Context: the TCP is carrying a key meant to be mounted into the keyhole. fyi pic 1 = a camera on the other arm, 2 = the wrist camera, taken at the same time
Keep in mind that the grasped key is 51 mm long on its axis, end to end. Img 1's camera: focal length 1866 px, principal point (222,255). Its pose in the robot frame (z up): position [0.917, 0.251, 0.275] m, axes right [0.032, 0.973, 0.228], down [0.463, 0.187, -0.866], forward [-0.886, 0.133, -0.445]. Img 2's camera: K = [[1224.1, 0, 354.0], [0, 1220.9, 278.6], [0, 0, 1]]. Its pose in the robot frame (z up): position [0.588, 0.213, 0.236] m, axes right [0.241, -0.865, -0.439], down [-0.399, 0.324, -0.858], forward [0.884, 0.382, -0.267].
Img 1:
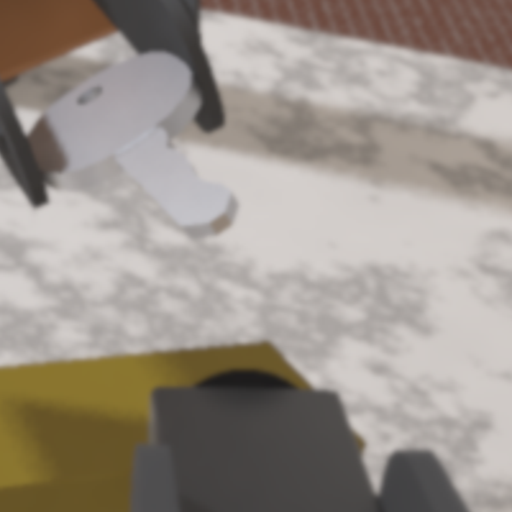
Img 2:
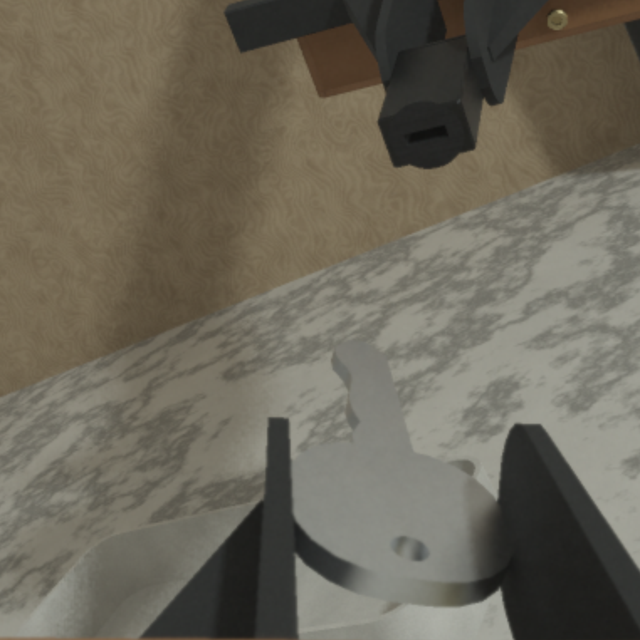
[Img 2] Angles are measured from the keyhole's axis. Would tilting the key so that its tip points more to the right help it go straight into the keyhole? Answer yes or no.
yes
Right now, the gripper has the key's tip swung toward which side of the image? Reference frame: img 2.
Left
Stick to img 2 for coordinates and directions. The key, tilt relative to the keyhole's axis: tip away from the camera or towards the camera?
Away
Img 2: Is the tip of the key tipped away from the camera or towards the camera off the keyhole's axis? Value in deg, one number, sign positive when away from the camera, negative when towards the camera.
13
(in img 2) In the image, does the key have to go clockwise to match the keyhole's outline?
No.
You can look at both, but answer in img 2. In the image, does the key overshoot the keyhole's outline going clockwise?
Yes.
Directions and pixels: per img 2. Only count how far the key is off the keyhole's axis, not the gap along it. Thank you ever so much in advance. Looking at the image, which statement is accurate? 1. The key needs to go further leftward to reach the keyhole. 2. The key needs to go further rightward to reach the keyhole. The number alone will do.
2
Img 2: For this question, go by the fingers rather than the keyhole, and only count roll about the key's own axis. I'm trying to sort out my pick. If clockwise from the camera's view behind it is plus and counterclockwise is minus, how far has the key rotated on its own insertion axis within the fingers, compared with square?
10°
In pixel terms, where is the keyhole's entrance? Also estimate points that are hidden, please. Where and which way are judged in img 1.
(242,444)
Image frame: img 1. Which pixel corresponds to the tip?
(220,223)
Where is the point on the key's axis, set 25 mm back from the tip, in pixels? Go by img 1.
(147,154)
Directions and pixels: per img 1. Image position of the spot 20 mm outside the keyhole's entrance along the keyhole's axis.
(224,359)
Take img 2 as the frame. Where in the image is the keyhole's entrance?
(426,135)
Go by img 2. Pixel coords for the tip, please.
(355,347)
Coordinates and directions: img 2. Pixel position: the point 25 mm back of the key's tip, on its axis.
(378,446)
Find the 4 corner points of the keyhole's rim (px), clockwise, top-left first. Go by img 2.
(403,134), (445,124), (448,136), (407,146)
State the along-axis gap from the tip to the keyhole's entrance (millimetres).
62
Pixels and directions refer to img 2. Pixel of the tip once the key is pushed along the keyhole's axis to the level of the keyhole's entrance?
(409,134)
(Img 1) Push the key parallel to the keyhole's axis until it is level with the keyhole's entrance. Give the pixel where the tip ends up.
(276,434)
